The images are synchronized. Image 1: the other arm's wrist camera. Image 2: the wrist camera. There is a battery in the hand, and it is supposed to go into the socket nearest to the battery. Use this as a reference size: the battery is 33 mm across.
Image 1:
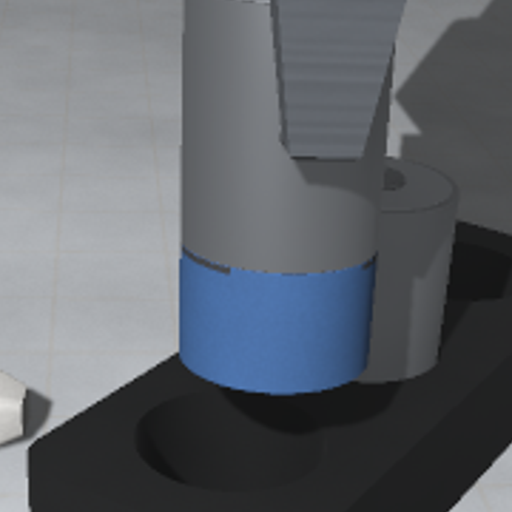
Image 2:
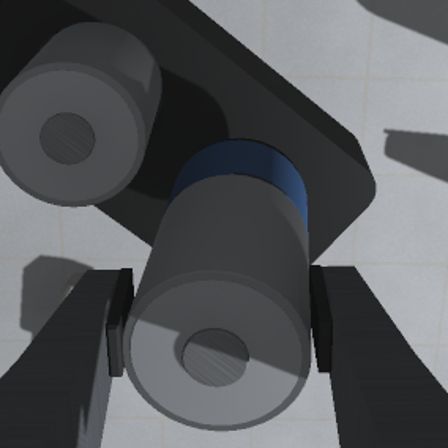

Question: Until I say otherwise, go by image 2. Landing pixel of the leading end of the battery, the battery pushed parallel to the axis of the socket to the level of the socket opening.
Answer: (239, 175)

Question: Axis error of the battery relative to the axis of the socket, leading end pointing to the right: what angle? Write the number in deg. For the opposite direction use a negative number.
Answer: 4

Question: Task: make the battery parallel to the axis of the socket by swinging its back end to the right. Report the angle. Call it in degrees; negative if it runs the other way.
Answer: 4

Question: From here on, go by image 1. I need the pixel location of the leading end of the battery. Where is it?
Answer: (274, 355)

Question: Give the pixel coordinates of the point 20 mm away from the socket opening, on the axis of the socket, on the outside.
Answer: (235, 338)

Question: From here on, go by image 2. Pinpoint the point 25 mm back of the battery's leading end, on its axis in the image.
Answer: (231, 252)

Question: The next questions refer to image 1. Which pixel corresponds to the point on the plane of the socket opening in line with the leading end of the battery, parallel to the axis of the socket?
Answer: (268, 436)

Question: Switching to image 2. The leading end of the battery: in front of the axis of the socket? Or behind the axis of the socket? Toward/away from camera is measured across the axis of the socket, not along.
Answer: In front

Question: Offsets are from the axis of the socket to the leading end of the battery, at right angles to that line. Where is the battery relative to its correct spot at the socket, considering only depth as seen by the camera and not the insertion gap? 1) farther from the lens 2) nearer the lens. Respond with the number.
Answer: 2

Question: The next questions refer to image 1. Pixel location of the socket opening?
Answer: (231, 437)

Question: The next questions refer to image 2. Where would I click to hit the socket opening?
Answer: (240, 198)

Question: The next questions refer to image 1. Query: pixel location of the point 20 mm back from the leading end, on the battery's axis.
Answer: (279, 245)

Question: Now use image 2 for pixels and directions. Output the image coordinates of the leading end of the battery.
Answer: (239, 202)

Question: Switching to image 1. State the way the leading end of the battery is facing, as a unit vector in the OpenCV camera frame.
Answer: [-0.07, 0.89, 0.45]

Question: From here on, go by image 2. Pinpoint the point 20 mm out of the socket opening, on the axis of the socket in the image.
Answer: (240, 233)
